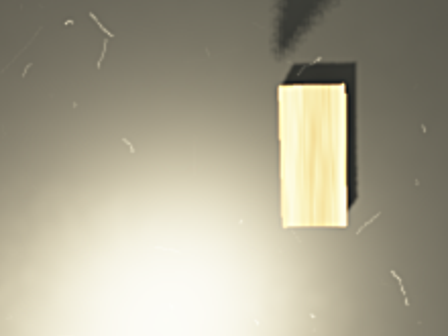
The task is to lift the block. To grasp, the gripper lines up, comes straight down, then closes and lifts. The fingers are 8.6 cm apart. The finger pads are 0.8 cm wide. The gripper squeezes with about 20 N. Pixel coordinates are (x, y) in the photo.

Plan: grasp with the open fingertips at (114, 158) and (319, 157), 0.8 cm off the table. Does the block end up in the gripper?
No
